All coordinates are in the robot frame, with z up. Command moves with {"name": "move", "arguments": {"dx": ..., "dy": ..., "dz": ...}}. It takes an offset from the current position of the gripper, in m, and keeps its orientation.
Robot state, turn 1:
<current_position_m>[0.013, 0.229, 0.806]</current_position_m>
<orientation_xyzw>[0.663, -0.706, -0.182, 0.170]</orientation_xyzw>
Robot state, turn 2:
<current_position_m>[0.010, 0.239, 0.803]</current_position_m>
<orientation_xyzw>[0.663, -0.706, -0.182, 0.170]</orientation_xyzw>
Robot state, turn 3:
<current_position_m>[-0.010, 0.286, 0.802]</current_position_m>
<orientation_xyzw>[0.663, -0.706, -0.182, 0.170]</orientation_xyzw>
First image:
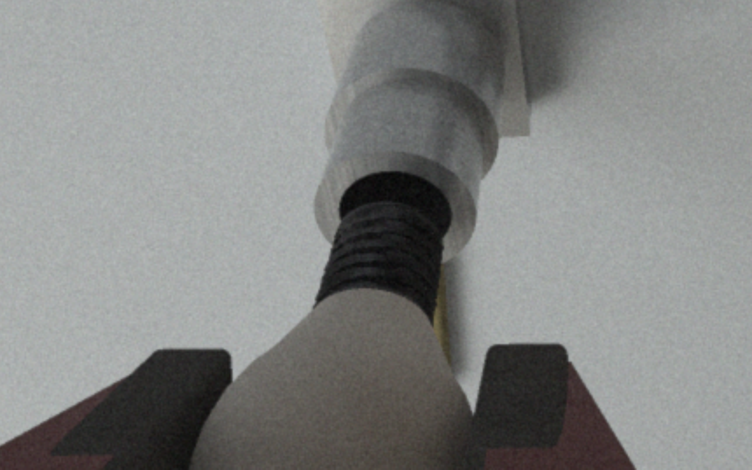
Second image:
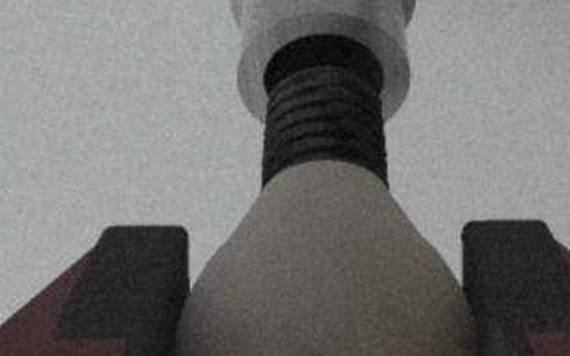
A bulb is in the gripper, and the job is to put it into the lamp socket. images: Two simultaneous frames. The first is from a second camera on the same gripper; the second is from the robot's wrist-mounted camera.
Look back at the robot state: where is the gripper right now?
[-0.010, 0.286, 0.802]

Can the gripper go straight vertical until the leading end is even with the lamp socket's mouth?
{"name": "move", "arguments": {"dx": 0.000, "dy": 0.000, "dz": -0.004}}

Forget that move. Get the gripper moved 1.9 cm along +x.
{"name": "move", "arguments": {"dx": 0.019, "dy": 0.000, "dz": 0.000}}
